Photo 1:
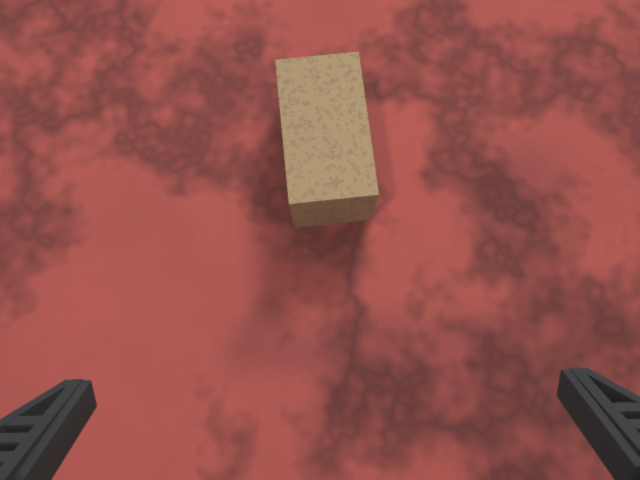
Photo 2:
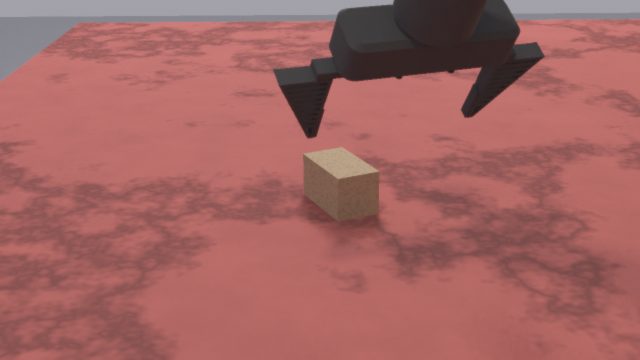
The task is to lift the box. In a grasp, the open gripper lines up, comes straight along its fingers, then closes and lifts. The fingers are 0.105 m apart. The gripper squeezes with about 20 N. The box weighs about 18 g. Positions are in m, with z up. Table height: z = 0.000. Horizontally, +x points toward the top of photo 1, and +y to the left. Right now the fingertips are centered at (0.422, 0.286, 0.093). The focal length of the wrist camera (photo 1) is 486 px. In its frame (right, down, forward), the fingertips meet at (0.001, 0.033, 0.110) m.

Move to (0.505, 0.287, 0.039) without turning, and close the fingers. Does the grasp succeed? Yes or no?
No
